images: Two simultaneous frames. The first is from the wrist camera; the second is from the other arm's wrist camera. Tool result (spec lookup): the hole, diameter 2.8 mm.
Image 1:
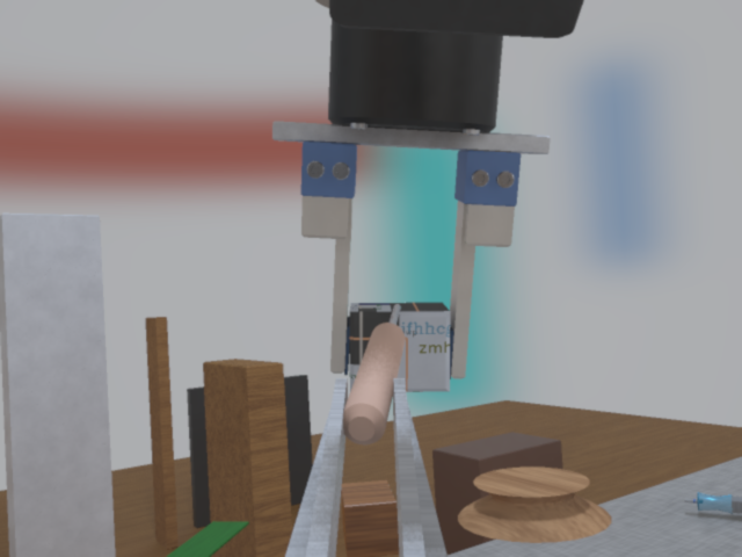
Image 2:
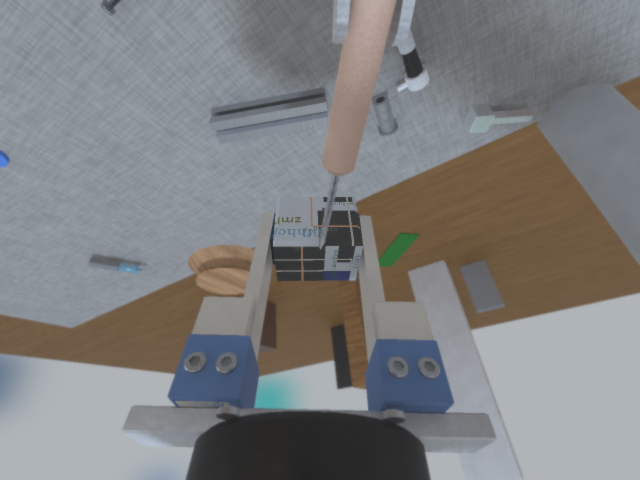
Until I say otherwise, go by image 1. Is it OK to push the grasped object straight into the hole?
No. Tilt the grasped object's tail end 8° right and 10° up in the image, pivoting on its tip. Shift the grasped object 2.6 mm left and 20.7 mm down in the image. Then slide it straight in.
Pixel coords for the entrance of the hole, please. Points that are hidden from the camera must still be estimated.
(390, 366)
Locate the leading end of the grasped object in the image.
(398, 304)
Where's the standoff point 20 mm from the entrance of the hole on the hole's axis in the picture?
(392, 380)
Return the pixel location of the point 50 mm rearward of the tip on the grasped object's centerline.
(381, 362)
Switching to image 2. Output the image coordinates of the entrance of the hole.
(324, 209)
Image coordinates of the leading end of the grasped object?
(320, 248)
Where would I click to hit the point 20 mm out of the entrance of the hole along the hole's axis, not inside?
(327, 168)
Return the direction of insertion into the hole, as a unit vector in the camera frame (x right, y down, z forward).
[-0.03, 0.65, 0.76]
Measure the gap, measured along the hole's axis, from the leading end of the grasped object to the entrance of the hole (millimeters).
0.2 mm
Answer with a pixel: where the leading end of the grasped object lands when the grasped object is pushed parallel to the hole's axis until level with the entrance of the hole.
(320, 249)
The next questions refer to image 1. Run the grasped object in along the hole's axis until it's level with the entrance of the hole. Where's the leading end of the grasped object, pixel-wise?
(398, 304)
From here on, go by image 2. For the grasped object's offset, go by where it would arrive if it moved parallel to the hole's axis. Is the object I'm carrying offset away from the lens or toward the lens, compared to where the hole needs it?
It's offset toward the lens.
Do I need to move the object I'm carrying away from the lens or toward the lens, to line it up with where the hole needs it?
I need to move it away from the lens.
